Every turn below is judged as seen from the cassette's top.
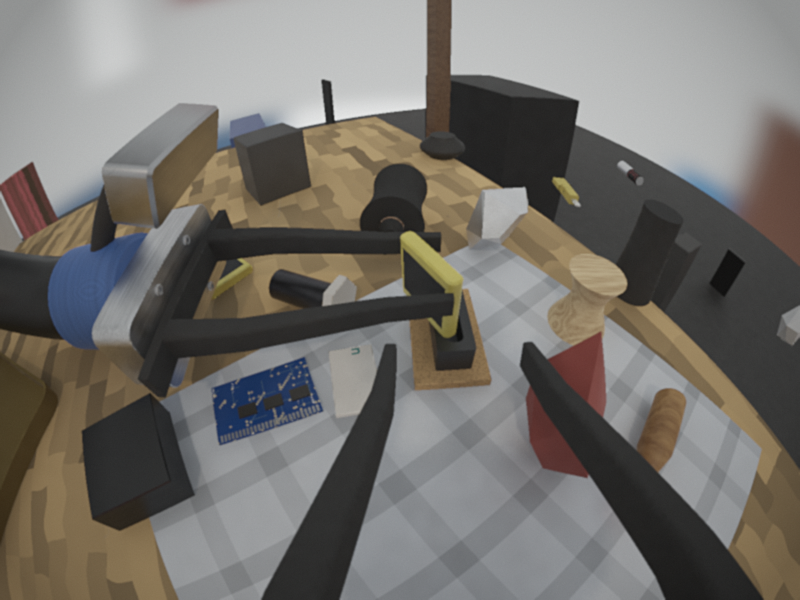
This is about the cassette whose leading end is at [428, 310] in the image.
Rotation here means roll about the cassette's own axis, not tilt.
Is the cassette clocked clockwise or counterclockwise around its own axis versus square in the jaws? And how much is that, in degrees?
30 degrees counterclockwise
